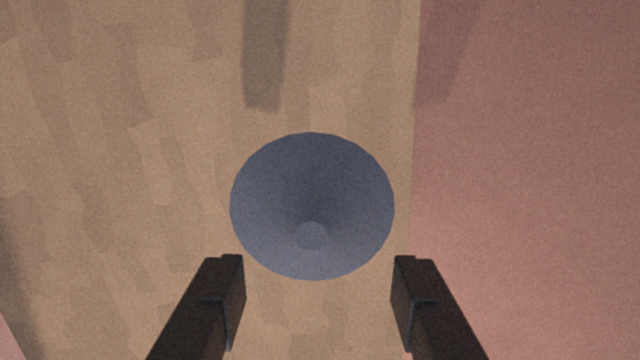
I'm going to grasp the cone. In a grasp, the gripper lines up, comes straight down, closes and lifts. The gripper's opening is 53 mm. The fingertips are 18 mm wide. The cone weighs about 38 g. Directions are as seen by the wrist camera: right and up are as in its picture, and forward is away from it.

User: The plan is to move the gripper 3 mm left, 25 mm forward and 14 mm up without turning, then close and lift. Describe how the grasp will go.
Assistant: It slips out of the fingers as they lift.

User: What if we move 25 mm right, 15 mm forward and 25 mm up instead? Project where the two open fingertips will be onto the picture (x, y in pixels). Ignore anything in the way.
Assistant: [315, 205] and [444, 206]

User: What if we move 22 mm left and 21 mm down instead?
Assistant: [184, 334] and [330, 335]

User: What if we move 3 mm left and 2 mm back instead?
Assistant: [234, 279] and [384, 280]

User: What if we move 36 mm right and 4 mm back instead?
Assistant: [346, 280] and [497, 281]

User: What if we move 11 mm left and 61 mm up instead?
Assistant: [215, 107] and [361, 108]

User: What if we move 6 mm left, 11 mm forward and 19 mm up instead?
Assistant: [237, 219] and [371, 220]
